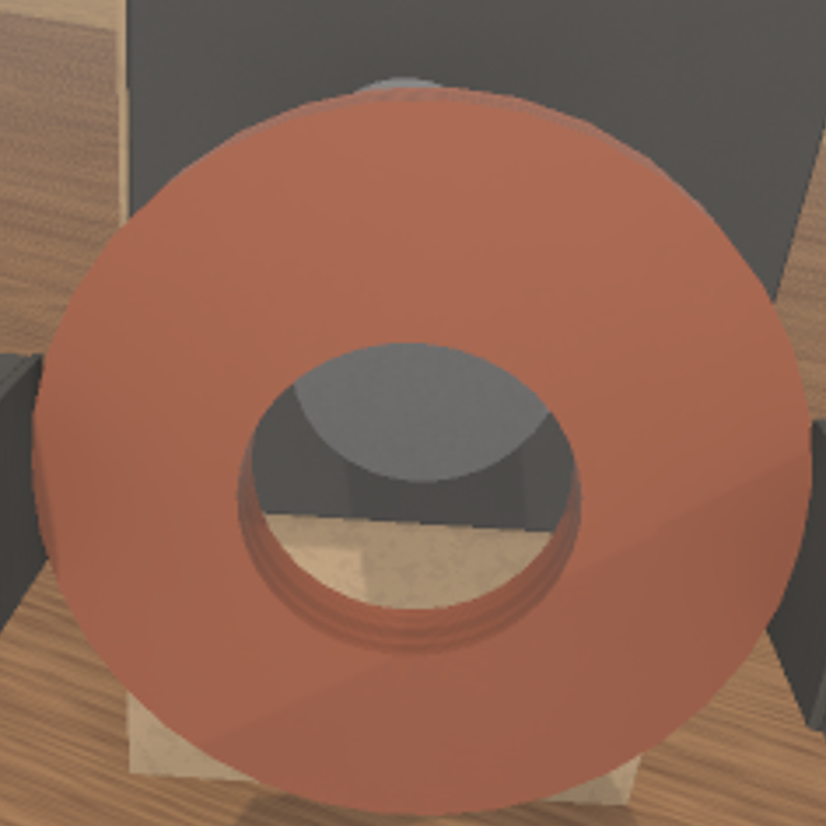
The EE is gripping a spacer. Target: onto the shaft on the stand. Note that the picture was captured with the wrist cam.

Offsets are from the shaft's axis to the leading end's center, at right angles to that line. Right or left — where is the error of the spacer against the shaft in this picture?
Left
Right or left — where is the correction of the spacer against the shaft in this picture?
Right
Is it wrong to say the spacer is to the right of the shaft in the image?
Yes
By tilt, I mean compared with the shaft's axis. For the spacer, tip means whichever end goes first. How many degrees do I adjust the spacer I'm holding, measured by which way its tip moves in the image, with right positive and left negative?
-4°
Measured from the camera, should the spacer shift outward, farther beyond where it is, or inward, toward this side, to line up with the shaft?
Inward
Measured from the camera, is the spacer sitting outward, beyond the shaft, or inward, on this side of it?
Outward
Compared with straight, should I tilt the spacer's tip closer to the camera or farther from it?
Closer to the camera.
